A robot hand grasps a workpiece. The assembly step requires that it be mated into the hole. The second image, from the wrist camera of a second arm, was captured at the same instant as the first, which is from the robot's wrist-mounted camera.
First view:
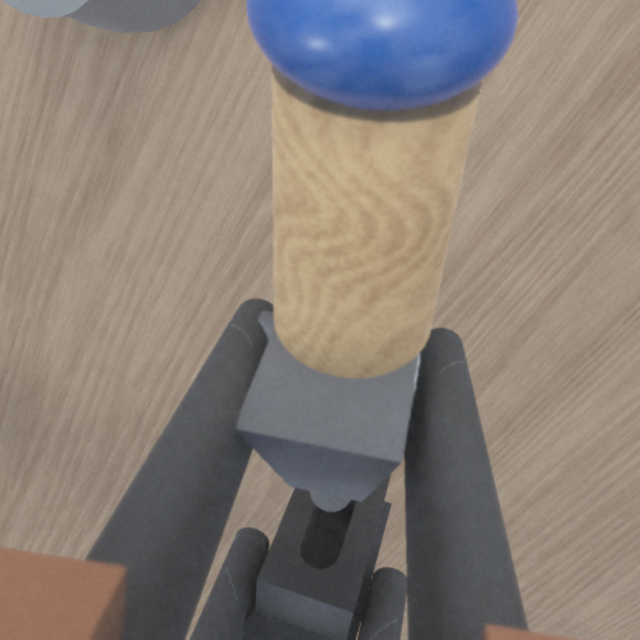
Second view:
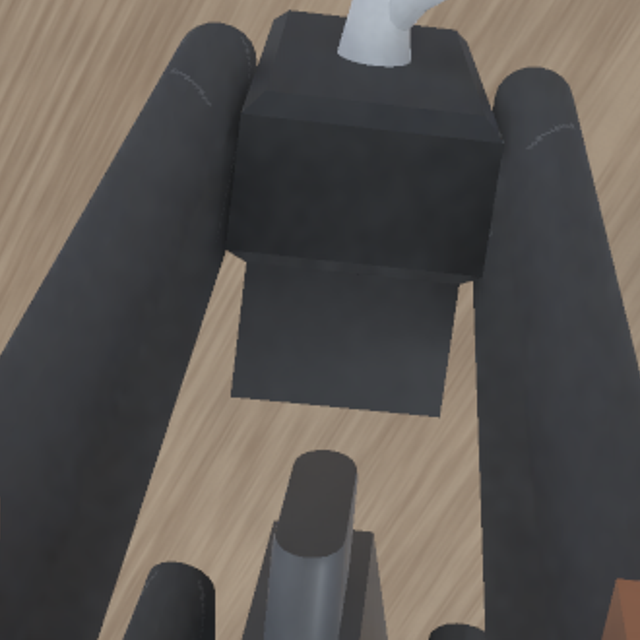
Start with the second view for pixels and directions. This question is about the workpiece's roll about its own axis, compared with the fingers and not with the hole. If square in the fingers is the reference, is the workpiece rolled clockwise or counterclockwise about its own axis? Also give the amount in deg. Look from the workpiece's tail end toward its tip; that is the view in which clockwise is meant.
5° clockwise

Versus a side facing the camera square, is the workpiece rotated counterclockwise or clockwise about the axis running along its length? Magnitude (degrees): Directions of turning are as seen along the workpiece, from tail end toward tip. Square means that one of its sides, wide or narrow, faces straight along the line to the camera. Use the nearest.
4° counterclockwise

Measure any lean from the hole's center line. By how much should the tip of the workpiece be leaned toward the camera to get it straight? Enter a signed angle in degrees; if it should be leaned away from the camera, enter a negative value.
3°

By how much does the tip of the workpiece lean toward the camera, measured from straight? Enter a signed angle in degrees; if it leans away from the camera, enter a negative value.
-3°

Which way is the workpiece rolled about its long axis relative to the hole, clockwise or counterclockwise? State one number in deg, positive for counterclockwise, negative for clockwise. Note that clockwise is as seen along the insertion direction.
+5

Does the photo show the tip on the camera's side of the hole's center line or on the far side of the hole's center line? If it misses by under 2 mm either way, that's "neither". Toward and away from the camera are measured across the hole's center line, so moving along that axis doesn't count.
neither

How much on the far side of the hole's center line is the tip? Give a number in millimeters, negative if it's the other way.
-0.4

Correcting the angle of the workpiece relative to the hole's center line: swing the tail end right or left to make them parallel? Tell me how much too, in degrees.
2° left

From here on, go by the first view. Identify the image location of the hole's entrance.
(330, 520)

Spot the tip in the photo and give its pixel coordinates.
(338, 463)

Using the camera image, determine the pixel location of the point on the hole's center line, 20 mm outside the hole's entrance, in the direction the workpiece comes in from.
(342, 449)

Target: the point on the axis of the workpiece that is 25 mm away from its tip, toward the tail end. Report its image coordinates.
(349, 356)

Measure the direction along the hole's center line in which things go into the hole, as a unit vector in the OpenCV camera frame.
[-0.12, 0.80, 0.59]

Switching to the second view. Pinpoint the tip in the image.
(318, 499)

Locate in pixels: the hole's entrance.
(339, 321)

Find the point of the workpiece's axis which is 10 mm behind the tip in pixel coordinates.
(308, 604)

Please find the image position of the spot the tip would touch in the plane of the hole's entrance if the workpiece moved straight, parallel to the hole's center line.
(341, 324)

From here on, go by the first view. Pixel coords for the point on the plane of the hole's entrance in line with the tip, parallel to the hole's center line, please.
(328, 522)
